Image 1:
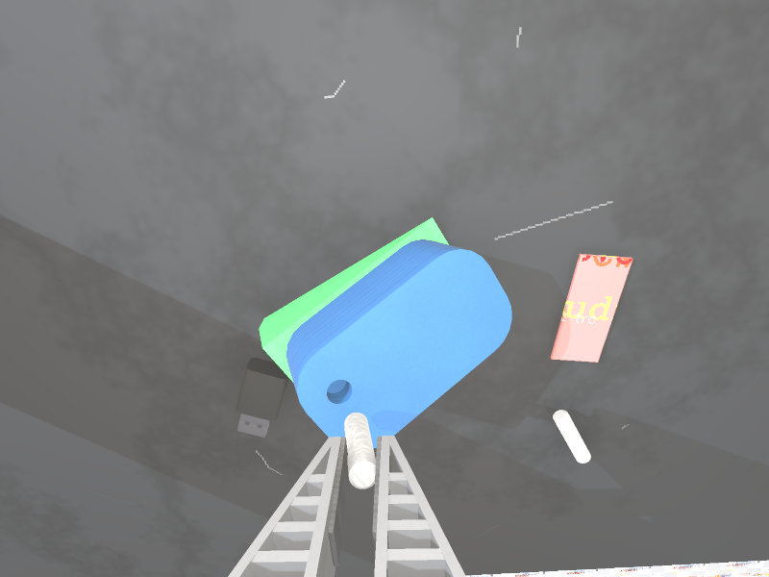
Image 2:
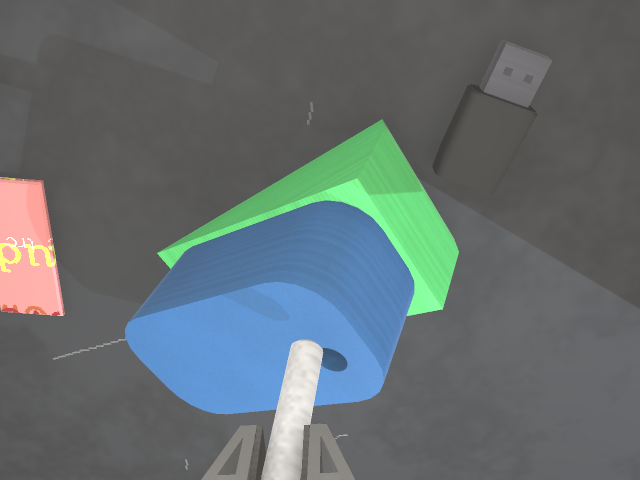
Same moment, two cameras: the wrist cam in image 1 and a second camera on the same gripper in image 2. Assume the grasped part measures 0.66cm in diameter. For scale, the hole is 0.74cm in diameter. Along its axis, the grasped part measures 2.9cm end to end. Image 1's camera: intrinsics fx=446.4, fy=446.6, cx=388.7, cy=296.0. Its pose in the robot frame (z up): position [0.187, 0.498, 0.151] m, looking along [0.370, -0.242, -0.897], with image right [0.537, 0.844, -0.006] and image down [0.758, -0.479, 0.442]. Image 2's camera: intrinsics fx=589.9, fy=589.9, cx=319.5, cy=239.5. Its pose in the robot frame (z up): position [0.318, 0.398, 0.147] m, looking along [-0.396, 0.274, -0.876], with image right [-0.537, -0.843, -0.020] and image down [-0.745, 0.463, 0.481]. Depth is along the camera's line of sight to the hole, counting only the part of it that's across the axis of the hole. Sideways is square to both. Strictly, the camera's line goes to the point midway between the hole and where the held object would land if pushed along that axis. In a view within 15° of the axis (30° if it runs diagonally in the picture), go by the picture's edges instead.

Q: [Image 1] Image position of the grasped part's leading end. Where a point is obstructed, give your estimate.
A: x=355, y=422

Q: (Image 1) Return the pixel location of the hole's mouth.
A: x=339, y=391

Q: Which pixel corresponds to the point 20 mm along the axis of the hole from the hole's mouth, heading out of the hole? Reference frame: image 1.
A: x=357, y=426

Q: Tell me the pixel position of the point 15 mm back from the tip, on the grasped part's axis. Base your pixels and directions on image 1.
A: x=359, y=446

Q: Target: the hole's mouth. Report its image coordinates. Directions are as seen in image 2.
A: x=331, y=359

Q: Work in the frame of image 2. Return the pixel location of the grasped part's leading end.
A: x=307, y=345

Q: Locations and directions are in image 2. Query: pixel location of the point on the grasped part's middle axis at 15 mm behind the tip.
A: x=293, y=414

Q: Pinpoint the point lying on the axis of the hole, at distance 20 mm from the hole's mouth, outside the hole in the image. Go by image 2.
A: x=296, y=440

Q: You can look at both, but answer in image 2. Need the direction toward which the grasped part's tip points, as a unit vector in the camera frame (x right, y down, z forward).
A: [0.16, -0.72, 0.67]

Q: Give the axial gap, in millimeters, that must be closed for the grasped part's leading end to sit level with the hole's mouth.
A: 4.0 mm

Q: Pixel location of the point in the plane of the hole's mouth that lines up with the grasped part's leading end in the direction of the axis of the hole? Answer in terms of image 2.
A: x=314, y=331

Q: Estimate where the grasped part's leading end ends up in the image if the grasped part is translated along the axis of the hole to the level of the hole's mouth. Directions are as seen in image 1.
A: x=352, y=415

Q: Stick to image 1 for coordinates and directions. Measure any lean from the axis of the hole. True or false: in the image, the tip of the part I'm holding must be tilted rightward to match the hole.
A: False

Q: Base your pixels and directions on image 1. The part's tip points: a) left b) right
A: b

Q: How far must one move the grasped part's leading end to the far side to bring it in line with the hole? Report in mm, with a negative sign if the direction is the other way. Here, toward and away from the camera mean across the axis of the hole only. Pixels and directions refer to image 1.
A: -8.8

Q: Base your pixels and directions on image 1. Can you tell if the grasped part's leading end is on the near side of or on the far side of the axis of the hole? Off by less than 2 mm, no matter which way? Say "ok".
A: far side

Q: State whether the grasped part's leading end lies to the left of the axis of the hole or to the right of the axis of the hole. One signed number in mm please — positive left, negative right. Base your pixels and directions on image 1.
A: -0.1

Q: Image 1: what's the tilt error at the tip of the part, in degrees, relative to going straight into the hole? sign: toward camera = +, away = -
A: -10°

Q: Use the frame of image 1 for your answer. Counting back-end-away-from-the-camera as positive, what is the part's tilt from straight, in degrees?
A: -10 degrees
